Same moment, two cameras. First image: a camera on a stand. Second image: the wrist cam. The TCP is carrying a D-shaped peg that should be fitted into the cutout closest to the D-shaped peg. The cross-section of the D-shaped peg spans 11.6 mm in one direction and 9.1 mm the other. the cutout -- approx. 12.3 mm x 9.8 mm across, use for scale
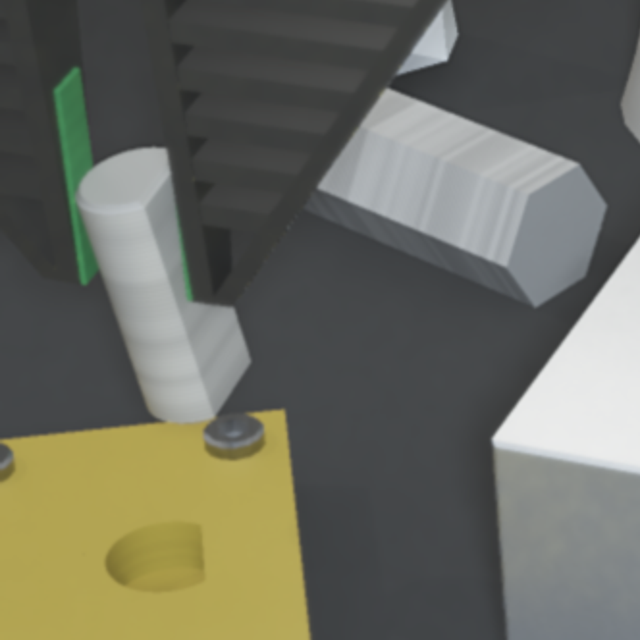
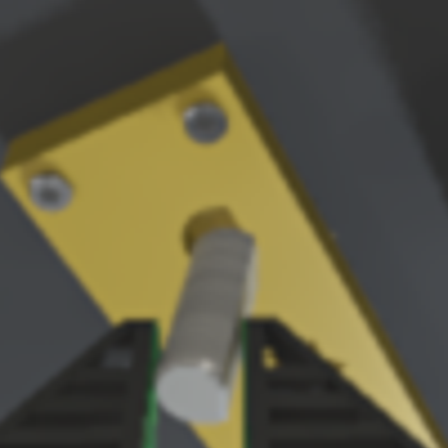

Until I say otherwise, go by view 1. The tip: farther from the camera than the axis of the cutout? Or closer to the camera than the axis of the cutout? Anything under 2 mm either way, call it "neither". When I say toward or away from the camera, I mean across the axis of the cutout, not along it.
Farther
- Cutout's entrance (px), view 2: (221, 238)
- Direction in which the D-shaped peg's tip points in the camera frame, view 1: [0.16, 0.82, 0.56]
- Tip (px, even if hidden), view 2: (234, 258)
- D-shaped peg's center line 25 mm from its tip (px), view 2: (199, 389)
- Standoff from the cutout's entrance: 15.3 mm
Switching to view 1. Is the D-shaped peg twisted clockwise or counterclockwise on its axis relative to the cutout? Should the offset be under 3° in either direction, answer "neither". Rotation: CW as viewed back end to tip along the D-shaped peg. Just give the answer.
Clockwise
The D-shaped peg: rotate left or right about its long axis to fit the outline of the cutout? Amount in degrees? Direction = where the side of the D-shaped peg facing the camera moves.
Right, 26°
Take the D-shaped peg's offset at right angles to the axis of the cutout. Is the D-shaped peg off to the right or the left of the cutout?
It's off to the right.
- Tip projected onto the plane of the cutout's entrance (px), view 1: (219, 517)
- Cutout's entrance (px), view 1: (166, 556)
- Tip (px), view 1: (204, 393)
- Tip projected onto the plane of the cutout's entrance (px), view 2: (235, 197)
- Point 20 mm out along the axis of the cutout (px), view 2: (217, 322)
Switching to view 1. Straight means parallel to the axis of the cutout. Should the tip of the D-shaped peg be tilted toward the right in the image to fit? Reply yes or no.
no
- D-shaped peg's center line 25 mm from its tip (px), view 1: (134, 185)
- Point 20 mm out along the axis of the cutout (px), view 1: (145, 391)
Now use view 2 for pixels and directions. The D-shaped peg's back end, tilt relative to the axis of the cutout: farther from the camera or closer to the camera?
Farther
